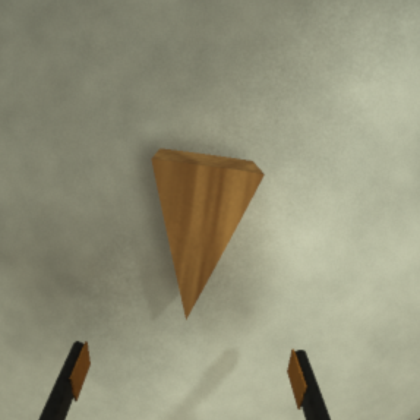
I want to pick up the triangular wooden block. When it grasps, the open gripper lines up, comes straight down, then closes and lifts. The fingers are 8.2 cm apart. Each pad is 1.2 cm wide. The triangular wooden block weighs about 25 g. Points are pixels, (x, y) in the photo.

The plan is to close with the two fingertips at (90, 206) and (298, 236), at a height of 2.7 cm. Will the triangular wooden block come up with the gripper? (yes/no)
yes
